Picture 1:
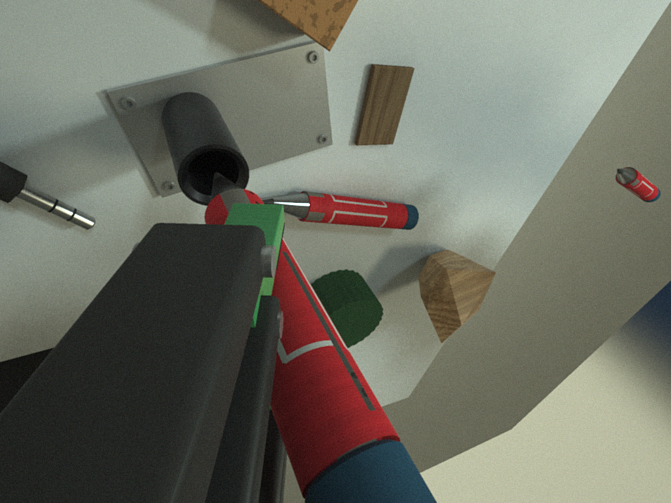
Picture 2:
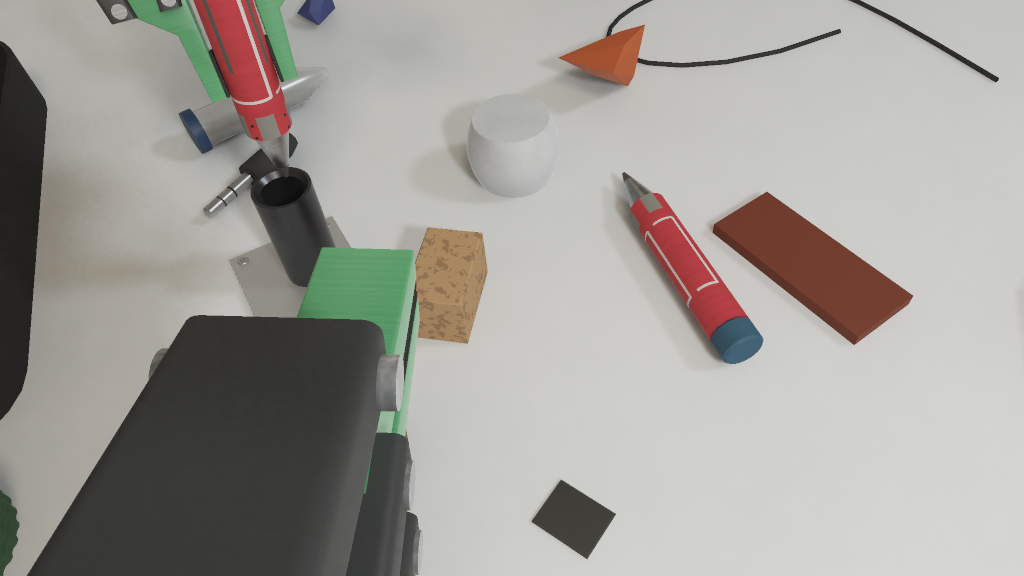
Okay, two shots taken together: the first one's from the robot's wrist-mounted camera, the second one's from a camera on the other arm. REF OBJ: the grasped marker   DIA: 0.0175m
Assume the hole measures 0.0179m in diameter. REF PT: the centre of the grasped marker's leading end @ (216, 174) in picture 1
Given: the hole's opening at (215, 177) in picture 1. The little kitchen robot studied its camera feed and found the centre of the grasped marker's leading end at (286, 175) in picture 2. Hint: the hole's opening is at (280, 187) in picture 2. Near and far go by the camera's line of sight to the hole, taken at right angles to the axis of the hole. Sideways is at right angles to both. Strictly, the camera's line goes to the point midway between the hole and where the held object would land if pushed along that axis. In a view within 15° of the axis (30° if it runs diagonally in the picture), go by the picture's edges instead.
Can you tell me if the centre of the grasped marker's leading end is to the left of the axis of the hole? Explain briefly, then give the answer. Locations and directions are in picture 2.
Leading end at (286, 175), hole at (280, 187)
Gap along the axis ≈ 5.0 mm
Pushed straight in, it lands at (290, 185)
Its miss has a component of 9.4 px to the right
Scale that way ≈ 2.55 px/mm
Offset = 9.4 / 2.55 = 3.7 mm
Final answer: No
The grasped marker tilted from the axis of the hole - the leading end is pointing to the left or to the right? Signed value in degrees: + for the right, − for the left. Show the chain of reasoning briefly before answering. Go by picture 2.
Leading end at (286, 175)
50 mm back along its center line: (247, 67)
If it were straight, that would be at (242, 67)
The difference has a component of 4.5 px to the right
At about 2.98 px/mm, that's 4.5 / 2.98 = 1.5 mm
Its rear end leans asin(1.5 / 50) = 2° that way, so its leading end points to the left
Final answer: -2
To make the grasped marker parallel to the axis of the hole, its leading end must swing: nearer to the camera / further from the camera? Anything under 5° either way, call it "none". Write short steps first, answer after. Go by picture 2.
If it were straight, the grasped marker would be seen about 51° from end-on
It's seen about 50° from end-on
Its rear end leans 51 - 50 = 1° nearer to the camera, so its leading end points further from the camera
Final answer: none
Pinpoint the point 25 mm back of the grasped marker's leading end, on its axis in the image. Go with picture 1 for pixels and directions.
(235, 215)
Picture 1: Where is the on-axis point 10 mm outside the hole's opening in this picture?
(221, 192)
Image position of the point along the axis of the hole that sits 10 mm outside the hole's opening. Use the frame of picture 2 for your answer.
(273, 168)
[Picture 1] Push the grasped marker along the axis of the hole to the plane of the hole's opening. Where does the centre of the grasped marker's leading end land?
(213, 167)
